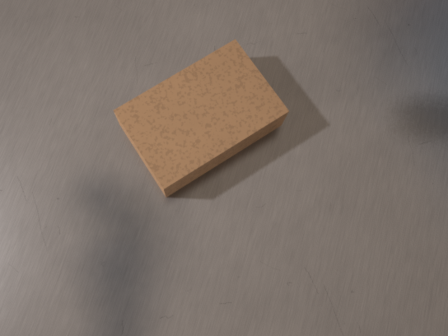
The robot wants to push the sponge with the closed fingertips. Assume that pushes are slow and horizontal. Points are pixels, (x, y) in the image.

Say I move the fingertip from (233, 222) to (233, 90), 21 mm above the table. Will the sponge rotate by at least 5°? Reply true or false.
true
